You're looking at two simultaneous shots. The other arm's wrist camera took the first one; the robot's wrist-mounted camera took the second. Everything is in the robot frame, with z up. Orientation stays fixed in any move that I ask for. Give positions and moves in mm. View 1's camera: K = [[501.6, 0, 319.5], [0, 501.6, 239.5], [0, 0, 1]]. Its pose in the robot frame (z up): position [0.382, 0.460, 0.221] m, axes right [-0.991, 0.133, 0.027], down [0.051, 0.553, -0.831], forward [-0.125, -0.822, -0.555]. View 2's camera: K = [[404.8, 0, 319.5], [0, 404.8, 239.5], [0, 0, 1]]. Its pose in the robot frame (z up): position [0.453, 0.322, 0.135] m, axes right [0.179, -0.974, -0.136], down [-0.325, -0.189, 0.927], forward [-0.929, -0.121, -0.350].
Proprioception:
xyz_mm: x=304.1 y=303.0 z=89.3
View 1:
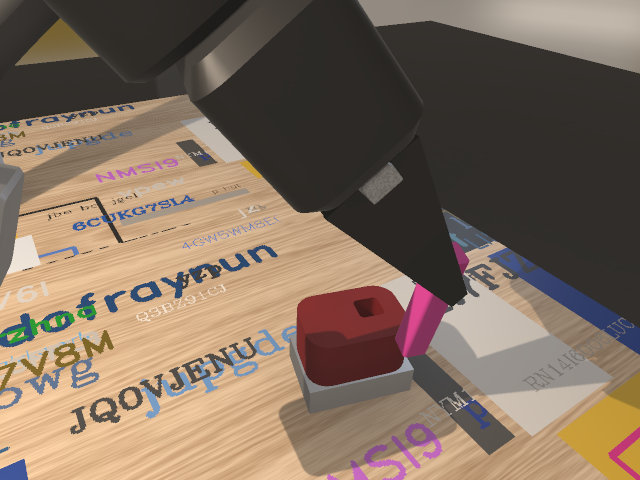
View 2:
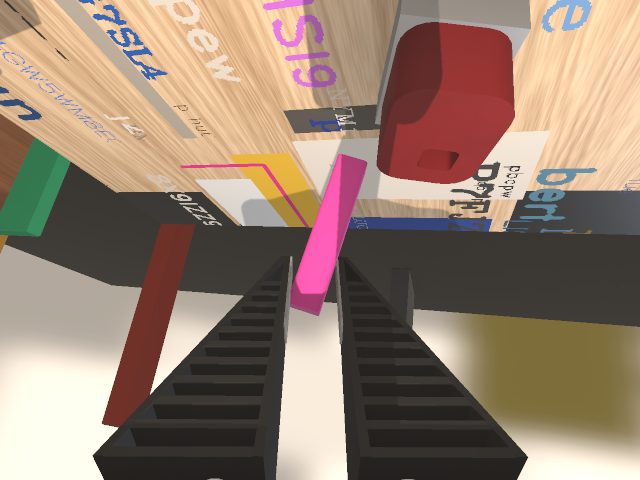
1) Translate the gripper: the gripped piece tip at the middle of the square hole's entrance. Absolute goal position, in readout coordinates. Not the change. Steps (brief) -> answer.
Now at x=304.1 y=303.0 z=89.3
Move by x=13.7 y=-30.8 z=-1.5
x: 304.1 + 13.7 = 317.8
y: 303.0 - 30.8 = 272.2
z: 89.3 - 1.5 = 87.8
Answer: x=317.8 y=272.2 z=87.8
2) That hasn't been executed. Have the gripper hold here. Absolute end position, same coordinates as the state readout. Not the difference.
x=304.1 y=303.0 z=89.3
